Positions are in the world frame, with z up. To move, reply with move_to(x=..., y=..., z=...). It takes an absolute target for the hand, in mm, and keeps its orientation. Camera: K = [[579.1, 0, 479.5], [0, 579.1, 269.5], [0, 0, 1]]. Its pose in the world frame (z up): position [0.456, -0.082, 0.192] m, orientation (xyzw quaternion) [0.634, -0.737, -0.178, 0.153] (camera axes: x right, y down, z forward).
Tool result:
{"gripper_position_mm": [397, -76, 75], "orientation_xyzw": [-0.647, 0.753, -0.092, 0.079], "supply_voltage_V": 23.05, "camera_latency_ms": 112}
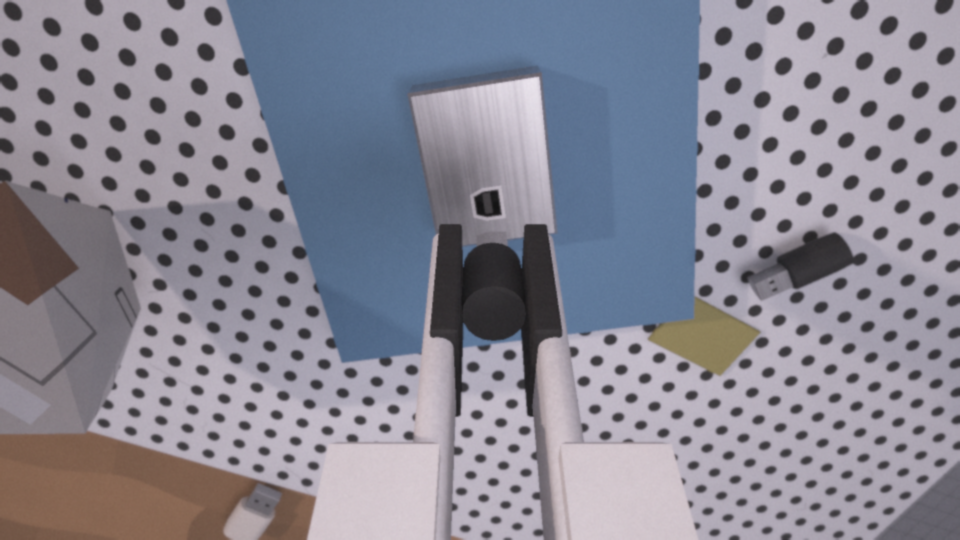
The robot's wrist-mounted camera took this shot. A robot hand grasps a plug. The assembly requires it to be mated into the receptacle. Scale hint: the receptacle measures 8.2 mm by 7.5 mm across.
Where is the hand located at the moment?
[397, -76, 75]
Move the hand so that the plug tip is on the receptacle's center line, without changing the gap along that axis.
move_to(x=397, y=-75, z=75)
